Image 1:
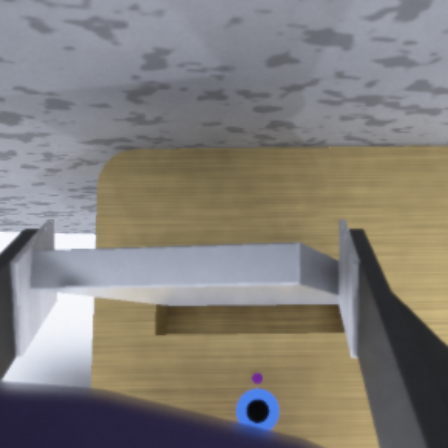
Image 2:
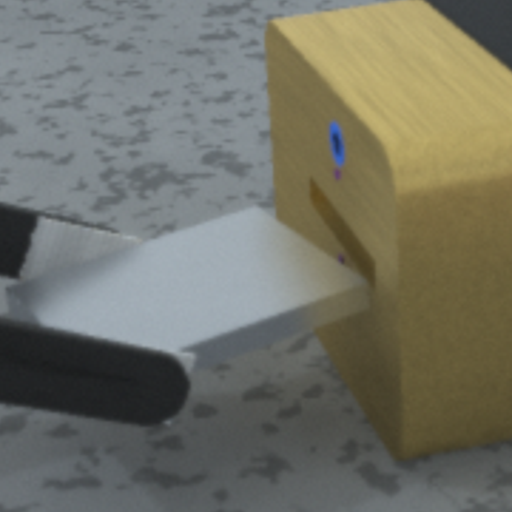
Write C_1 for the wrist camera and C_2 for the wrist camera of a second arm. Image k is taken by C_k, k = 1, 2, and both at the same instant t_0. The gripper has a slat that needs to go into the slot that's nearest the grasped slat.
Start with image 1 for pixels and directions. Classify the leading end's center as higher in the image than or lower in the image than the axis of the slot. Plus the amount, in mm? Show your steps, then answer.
Leading end at (267, 290), slot at (256, 317)
Gap along the axis ≈ 5.2 mm
Pushed straight in, it lands at (266, 291)
Its miss has a component of 25.5 px toward the top of the picture
Scale that way ≈ 5.39 px/mm
Offset = 25.5 / 5.39 = 4.7 mm
=> 4.7 mm higher
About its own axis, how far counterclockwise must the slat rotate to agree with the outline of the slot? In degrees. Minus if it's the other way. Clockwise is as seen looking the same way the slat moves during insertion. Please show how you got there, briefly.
Across its leading end, its midline runs from (267, 304) to (267, 276)
Matched to the slot, that would run from (267, 304) to (266, 276)
So it's rolled about 1° clockwise
=> +1
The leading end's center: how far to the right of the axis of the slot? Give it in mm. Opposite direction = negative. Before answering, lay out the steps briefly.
Leading end at (267, 290), slot at (256, 317)
Gap along the axis ≈ 5.2 mm
Pushed straight in, it lands at (266, 291)
Its miss has a component of 10.0 px right
Scale that way ≈ 5.3 px/mm
Offset = 10.0 / 5.3 = 1.9 mm
=> +1.9
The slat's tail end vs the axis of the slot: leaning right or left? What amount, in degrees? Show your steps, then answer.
Leading end at (267, 290)
50 mm back along its center line: (163, 267)
If it were straight, that would be at (269, 271)
The difference has a component of 106.2 px left
At about 7.76 px/mm, that's 106.2 / 7.76 = 13.7 mm
Its tail end leans asin(13.7 / 50) = 16° that way, so its leading end points right
=> 16 degrees left
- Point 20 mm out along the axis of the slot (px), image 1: (256, 315)
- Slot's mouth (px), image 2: (341, 230)
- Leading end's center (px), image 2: (310, 254)
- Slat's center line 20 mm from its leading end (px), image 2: (214, 287)
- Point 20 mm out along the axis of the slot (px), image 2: (232, 249)
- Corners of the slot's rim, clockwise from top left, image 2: (309, 174), (375, 261), (376, 293), (310, 203)
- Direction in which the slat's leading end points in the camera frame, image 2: [0.88, -0.27, 0.38]
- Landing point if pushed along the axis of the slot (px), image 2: (338, 249)
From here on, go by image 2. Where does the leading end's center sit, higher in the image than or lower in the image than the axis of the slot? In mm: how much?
3.3 mm lower
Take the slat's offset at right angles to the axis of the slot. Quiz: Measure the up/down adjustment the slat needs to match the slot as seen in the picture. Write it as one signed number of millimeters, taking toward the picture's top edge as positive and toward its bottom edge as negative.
+3.3 mm
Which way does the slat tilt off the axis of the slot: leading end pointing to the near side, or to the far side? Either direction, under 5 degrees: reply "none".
Far side
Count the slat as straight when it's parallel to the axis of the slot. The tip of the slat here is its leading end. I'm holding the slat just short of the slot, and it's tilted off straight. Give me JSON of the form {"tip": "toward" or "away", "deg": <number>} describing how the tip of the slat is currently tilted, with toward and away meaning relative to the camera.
{"tip": "away", "deg": 14}
